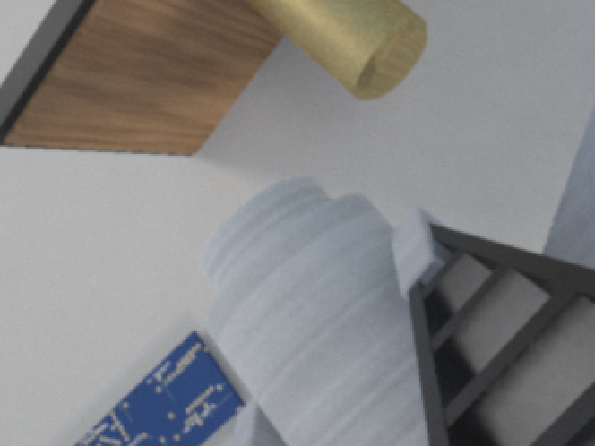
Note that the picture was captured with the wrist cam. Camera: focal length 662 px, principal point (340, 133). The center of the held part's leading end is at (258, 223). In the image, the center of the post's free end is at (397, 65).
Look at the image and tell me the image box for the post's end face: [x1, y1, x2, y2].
[367, 30, 427, 99]

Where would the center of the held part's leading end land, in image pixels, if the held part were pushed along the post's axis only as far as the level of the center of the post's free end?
(254, 218)

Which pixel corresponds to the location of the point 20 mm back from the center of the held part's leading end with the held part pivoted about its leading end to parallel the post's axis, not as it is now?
(345, 314)

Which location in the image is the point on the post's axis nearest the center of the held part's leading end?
(402, 69)

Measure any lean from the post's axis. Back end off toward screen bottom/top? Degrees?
Toward screen bottom, 5°

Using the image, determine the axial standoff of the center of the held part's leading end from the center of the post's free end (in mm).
1.1

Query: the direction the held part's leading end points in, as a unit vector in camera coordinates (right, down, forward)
[-0.63, -0.69, 0.35]

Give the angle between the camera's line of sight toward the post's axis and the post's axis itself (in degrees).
70

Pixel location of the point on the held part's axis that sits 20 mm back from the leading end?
(337, 322)

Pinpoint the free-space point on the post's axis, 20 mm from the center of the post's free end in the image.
(492, 145)

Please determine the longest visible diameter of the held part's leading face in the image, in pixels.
144

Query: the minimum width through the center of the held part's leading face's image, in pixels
47

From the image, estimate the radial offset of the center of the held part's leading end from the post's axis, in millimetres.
33.8
